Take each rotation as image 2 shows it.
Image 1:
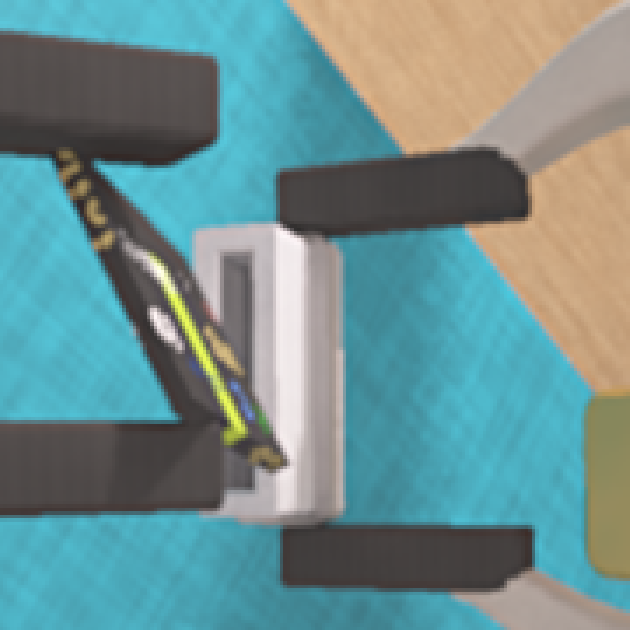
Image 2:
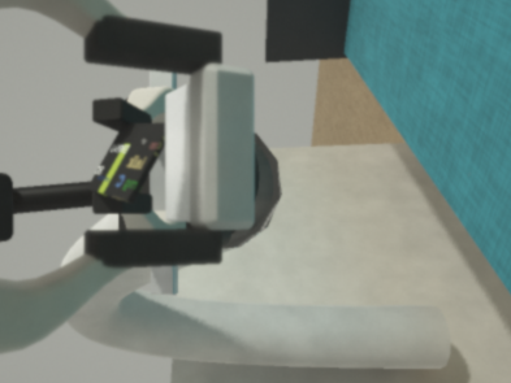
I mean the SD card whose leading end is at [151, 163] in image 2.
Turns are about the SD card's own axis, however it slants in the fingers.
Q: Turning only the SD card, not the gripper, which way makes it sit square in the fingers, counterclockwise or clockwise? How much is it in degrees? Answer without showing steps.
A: counterclockwise, 28 degrees
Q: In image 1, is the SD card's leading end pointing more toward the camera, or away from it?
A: away
